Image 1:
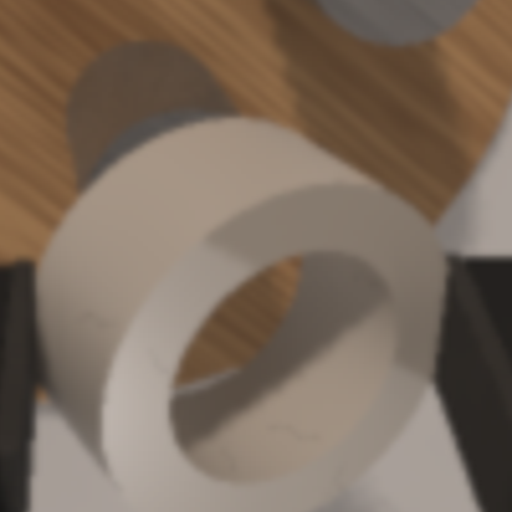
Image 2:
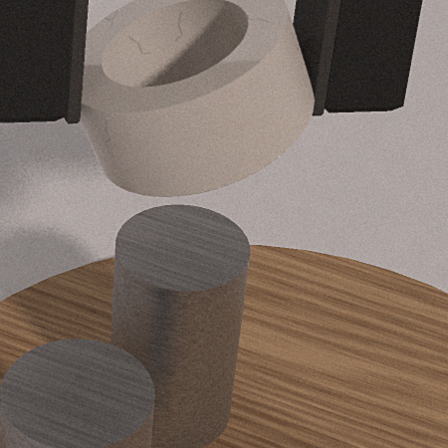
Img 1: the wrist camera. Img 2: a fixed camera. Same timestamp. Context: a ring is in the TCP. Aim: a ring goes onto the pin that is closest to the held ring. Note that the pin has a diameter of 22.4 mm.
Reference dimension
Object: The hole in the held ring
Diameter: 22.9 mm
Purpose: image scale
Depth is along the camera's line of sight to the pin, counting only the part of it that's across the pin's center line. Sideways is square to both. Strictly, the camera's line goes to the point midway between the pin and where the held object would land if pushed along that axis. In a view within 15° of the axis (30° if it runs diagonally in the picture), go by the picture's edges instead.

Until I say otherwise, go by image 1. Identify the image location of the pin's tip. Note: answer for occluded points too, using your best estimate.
(184, 206)

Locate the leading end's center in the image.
(198, 290)

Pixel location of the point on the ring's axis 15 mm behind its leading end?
(283, 367)

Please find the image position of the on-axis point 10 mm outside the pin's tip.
(198, 237)

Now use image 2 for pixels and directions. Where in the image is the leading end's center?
(205, 125)

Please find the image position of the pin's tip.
(183, 246)

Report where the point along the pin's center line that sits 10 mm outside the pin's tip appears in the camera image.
(187, 198)

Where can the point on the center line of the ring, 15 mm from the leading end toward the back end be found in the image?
(176, 46)

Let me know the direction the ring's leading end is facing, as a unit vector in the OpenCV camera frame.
[0.28, 0.76, 0.59]

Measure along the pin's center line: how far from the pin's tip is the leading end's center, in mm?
24 mm

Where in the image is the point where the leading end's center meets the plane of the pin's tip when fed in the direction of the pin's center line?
(194, 243)

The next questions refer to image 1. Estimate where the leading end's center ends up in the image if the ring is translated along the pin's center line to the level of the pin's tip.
(166, 209)

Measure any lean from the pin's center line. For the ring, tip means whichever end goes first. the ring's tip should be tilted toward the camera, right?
no

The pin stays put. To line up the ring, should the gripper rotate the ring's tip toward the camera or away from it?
Rotate the tip 14° away from the camera.

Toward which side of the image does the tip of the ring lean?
Left

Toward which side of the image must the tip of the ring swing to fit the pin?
Right

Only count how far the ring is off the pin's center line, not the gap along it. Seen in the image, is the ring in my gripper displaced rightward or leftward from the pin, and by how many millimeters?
Leftward, 2 mm
